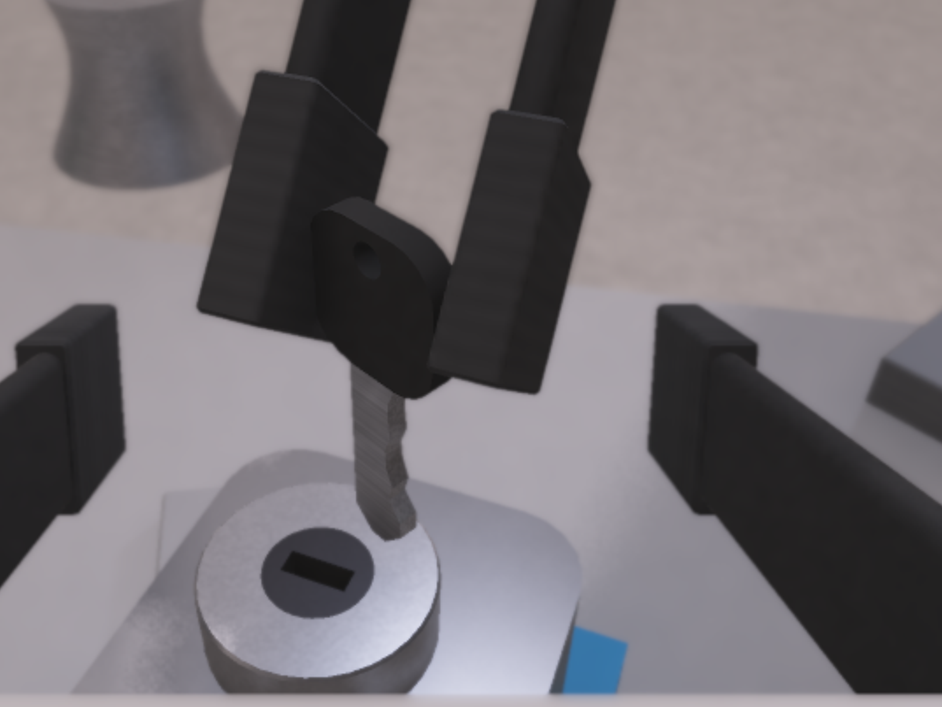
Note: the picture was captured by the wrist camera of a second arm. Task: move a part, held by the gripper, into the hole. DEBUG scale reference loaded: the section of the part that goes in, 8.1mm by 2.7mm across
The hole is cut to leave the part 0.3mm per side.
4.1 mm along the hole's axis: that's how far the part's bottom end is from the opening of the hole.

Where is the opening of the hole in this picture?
(317, 571)
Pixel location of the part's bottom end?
(386, 530)
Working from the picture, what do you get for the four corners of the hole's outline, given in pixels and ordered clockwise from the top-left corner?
(292, 550), (355, 571), (344, 592), (280, 570)
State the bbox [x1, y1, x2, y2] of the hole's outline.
[280, 550, 355, 592]
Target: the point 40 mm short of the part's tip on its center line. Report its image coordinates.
(381, 259)
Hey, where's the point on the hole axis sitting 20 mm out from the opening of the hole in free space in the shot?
(307, 456)
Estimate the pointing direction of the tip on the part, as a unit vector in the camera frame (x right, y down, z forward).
[0.01, 0.79, 0.62]
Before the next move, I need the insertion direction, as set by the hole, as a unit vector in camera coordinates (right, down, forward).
[0.01, 0.78, 0.62]
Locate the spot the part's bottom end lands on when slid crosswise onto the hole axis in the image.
(315, 549)
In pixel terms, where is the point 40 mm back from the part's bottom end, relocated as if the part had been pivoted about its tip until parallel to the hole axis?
(381, 260)
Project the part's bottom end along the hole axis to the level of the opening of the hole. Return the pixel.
(386, 552)
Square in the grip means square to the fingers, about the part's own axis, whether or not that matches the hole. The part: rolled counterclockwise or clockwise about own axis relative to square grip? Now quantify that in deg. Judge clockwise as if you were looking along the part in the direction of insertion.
clockwise, 25 deg
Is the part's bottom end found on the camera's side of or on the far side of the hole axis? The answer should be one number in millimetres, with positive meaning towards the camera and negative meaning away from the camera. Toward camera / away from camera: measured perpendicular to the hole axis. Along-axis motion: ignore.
-2.3
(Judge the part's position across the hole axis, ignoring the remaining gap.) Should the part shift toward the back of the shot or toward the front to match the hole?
Toward the front
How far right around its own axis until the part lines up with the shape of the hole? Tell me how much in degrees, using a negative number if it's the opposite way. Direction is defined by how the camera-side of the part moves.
25
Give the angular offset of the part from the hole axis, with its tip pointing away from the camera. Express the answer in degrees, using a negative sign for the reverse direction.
0
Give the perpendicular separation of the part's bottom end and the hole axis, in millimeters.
9.0 mm
